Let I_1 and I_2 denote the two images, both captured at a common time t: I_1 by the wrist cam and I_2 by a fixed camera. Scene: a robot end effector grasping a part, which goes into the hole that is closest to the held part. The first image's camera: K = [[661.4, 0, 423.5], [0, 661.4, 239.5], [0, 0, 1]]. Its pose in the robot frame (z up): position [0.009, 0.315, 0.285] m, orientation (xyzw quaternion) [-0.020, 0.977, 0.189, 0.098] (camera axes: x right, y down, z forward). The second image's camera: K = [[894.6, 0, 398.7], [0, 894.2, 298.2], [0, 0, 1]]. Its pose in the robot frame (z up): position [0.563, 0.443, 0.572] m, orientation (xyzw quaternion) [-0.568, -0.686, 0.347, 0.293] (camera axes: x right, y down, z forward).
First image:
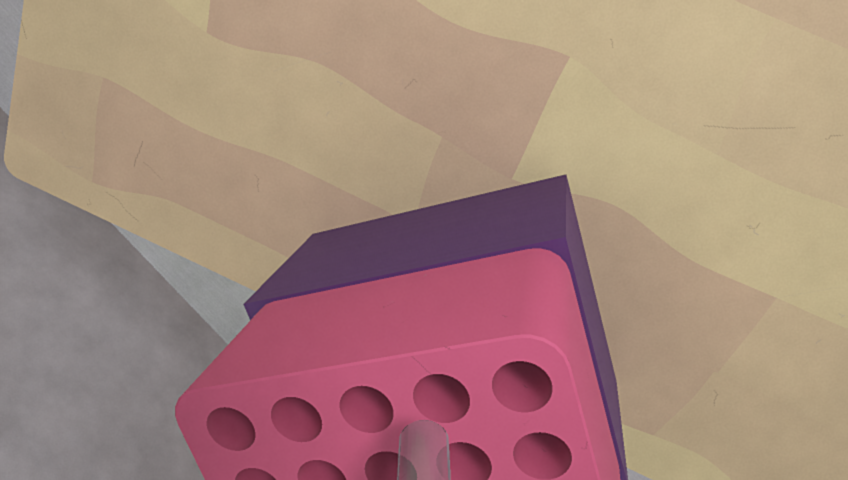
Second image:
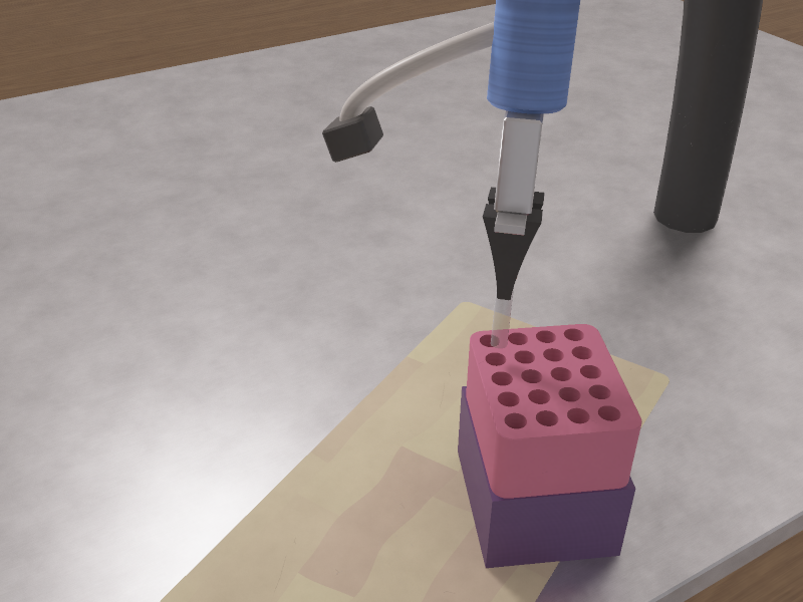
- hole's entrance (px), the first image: (441, 398)
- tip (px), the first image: (423, 437)
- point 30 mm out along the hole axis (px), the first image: (418, 474)
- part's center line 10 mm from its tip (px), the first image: (423, 465)
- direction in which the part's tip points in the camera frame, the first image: [0.00, -0.38, 0.92]
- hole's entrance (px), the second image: (495, 359)
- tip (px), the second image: (498, 345)
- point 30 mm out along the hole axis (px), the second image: (498, 328)
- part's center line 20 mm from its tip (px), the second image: (501, 321)
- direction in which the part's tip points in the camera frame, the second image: [-0.05, 0.91, 0.42]
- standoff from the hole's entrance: 15 mm
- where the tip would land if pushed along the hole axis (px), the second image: (497, 360)
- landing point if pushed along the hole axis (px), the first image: (435, 402)
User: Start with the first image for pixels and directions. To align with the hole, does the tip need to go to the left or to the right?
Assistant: right
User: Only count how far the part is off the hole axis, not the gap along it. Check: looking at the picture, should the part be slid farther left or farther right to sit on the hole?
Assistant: Farther right
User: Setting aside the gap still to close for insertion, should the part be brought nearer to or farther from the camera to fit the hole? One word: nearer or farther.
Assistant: nearer
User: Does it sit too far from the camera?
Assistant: Yes.
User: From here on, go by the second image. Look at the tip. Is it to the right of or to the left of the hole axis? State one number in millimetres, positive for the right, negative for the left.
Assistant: +1
